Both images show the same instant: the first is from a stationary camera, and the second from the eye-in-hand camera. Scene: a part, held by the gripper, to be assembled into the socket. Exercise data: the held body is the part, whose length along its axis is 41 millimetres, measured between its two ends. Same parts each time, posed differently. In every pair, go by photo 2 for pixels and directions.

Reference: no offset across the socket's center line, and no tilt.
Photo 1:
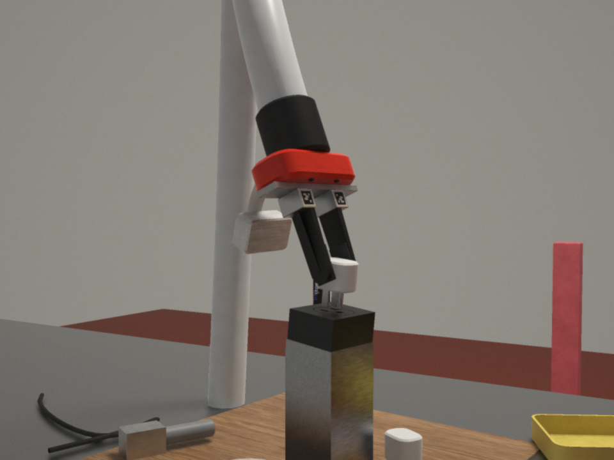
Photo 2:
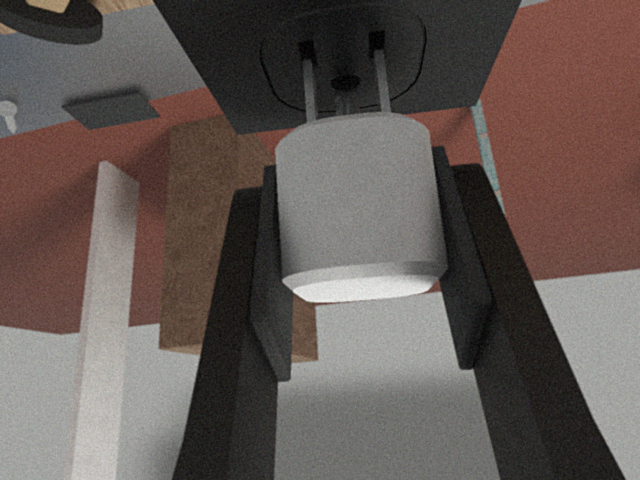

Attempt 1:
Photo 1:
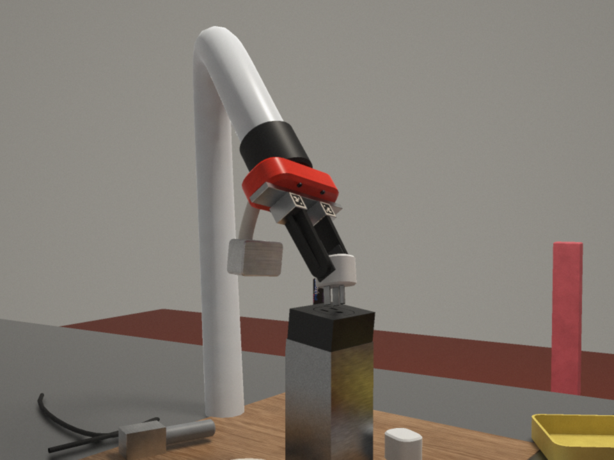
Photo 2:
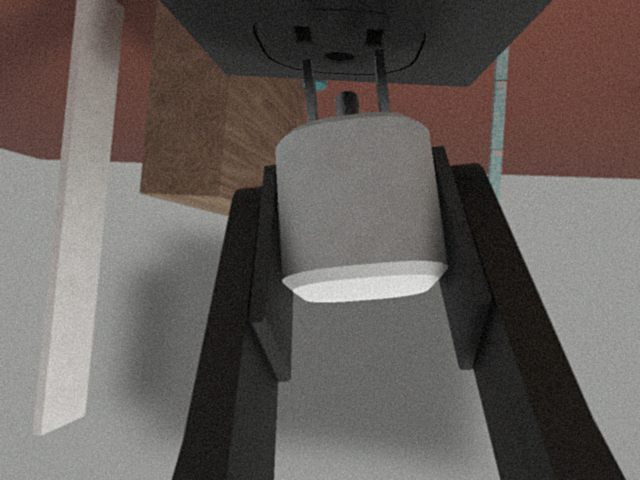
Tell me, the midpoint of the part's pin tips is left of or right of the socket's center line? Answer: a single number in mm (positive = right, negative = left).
1.6

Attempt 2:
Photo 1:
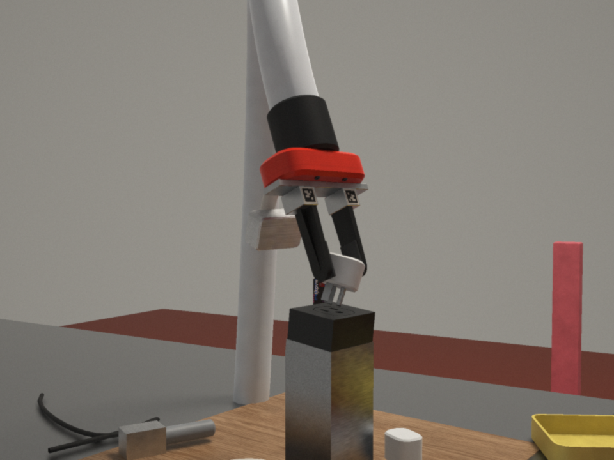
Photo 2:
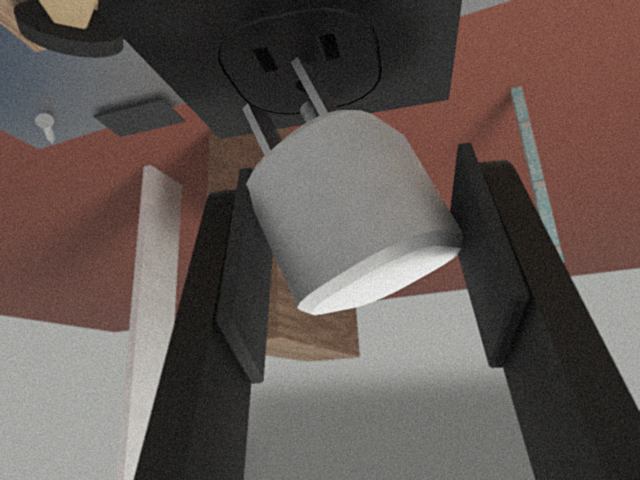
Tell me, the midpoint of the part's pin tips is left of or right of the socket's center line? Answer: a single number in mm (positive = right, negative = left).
-2.4
